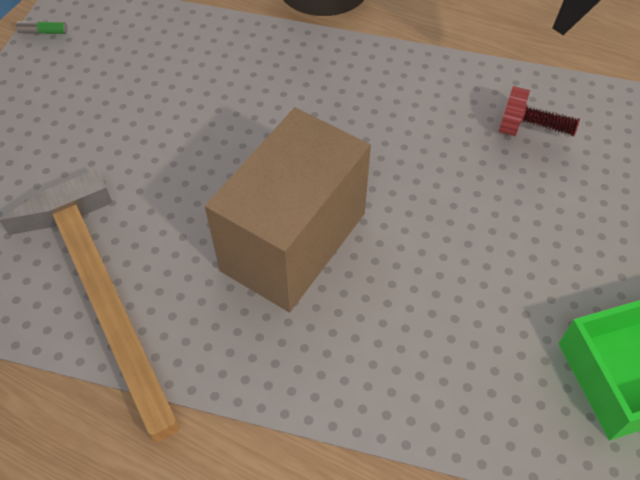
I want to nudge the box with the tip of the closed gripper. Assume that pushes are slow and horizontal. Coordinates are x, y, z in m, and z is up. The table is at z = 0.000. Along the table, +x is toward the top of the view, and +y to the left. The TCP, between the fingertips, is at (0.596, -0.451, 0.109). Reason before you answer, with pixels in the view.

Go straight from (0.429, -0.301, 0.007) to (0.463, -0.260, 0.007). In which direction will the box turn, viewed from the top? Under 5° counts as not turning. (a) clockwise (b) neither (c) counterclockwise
Center of mass: (292, 210)
Path: (349, 305) to (291, 264)
Looking along the push, its line passes 0.019 m left of the center of mass.
Pushing on the left turns it clockwise.
Answer: a
